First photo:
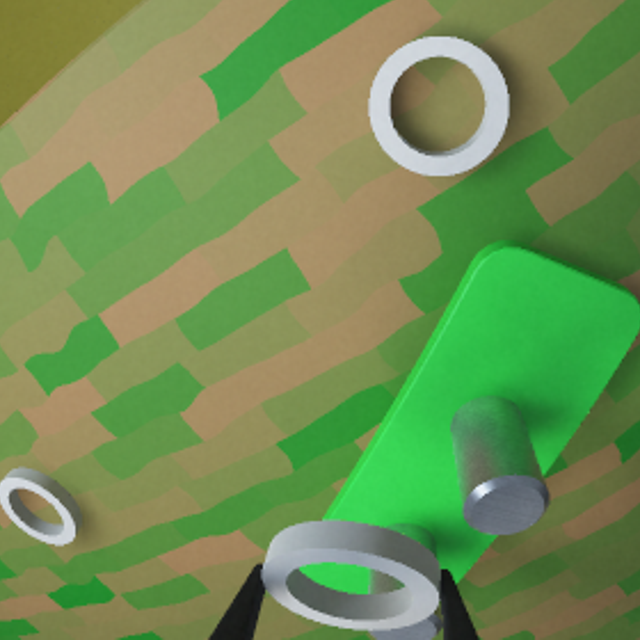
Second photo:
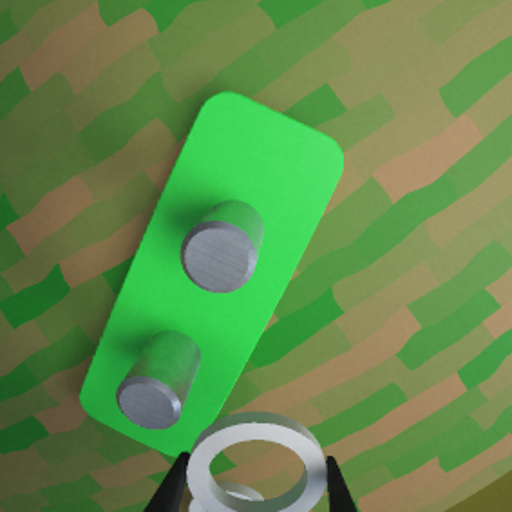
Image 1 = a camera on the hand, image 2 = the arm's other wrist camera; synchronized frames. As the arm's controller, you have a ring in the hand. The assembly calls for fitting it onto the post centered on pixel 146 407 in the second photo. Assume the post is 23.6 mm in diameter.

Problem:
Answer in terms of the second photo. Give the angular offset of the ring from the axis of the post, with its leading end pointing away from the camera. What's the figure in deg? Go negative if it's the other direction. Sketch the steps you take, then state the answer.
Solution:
If it were straight, the ring would be seen about 42° from end-on
It's seen about 32° from end-on
Its back end leans 42 - 32 = 10° closer to the camera, so its leading end points farther from the camera
Final answer: 10
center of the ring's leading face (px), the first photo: [354, 566]
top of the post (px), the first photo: [508, 511]
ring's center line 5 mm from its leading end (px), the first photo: [351, 583]
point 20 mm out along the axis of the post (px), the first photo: [520, 563]
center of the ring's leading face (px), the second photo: [256, 465]
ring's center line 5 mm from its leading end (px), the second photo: [257, 473]
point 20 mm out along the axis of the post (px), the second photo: [129, 439]
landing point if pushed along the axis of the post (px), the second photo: [261, 424]
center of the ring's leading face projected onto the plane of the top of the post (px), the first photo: [358, 505]
